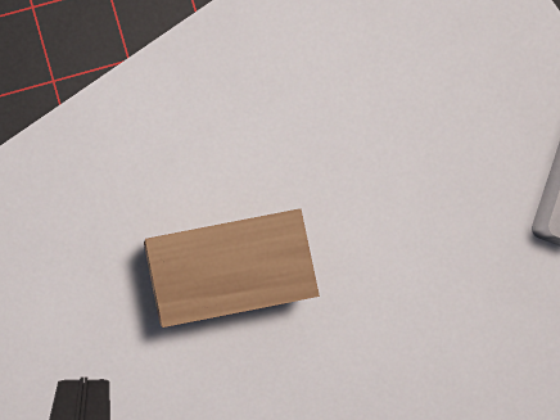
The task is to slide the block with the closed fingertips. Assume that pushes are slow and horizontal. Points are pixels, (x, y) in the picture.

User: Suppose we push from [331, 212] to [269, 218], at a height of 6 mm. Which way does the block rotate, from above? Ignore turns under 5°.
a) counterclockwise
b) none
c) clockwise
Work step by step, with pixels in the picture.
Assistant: In the picture, it goes mostly left.
The center of mass is at [227, 268].
The push's line passes above the center of mass.
Pushing left, above the center of mass, turns it counterclockwise.
Answer: a
